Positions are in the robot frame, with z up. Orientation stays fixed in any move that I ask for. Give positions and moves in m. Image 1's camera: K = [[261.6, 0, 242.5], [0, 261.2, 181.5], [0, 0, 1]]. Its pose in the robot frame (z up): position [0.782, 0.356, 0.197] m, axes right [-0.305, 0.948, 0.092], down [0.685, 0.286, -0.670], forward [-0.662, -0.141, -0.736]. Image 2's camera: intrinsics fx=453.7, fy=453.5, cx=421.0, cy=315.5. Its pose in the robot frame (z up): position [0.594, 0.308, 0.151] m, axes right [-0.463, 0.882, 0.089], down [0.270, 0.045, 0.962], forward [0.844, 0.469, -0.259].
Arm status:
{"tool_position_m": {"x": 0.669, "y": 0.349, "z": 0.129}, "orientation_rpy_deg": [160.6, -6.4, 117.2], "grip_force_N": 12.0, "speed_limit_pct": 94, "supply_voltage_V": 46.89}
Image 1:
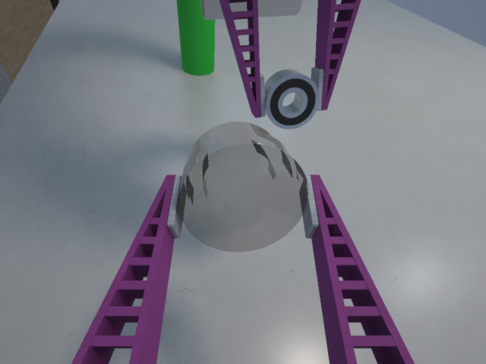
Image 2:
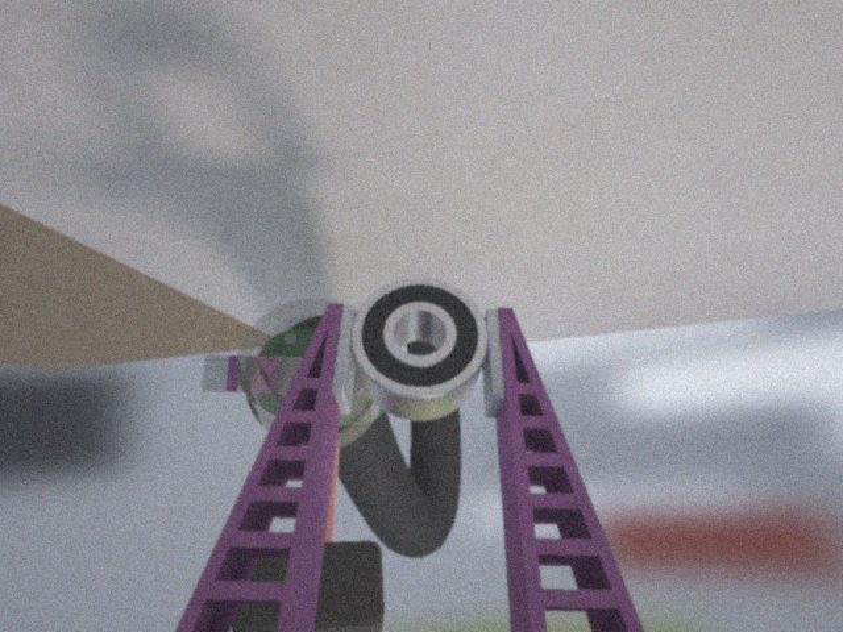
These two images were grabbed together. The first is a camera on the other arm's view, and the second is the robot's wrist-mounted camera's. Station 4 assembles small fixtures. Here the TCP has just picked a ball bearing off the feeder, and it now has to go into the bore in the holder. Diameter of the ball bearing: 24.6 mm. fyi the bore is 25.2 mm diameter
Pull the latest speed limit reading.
94%

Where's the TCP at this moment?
{"x": 0.669, "y": 0.349, "z": 0.129}
